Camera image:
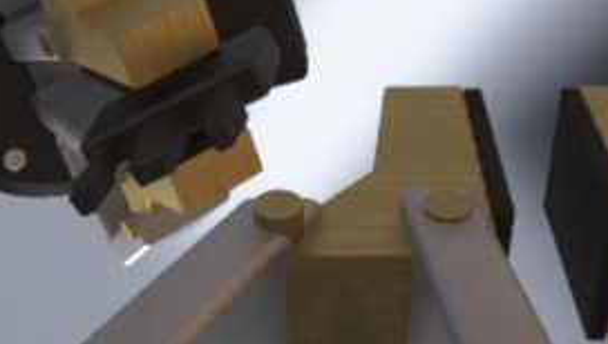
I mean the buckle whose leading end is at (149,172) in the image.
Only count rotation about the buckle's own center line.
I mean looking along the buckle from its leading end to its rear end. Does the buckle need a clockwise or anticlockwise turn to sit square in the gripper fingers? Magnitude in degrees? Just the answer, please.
14° clockwise
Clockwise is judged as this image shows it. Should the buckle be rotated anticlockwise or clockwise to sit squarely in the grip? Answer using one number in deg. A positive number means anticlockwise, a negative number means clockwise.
-14
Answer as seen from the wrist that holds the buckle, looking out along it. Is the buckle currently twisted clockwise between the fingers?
yes
